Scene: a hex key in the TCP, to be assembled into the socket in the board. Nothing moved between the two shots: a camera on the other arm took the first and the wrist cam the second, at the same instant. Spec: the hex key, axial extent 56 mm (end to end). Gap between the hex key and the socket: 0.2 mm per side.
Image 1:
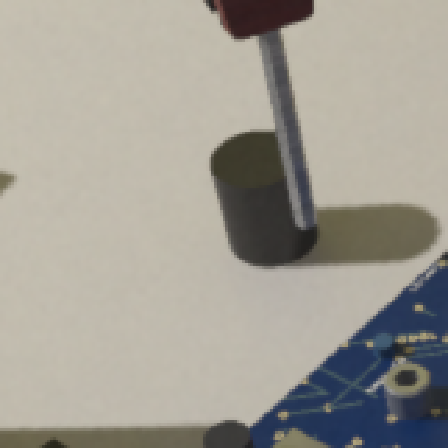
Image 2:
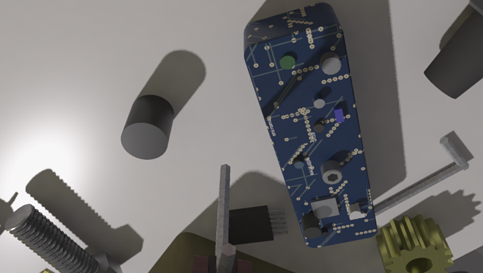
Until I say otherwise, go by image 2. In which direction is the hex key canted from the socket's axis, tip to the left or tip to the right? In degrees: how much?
0°
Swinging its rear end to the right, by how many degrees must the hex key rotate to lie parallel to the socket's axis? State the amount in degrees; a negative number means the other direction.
0
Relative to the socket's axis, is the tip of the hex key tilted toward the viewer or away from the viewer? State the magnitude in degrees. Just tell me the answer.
0°
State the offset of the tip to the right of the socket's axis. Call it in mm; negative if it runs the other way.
-41.0
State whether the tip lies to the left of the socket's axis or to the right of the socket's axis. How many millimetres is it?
41.0 mm left
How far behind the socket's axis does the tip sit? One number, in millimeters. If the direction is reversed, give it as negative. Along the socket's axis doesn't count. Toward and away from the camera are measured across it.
-12.9
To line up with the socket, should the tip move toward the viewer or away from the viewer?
away
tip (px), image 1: x=307, y=222
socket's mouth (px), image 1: x=406, y=378
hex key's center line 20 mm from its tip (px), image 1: x=288, y=132
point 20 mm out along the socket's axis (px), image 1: x=392, y=288
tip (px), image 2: x=225, y=167
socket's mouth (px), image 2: x=332, y=177
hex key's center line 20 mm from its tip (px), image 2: x=223, y=205
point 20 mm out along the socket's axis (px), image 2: x=342, y=215
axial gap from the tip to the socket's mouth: 2.3 mm
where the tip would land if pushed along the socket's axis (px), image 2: x=225, y=163
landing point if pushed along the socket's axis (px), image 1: x=309, y=232
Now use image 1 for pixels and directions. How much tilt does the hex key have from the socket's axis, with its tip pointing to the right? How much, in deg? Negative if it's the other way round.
0
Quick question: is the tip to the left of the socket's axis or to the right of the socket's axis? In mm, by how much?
12.0 mm left
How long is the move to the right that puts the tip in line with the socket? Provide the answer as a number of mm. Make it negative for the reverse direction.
12.0
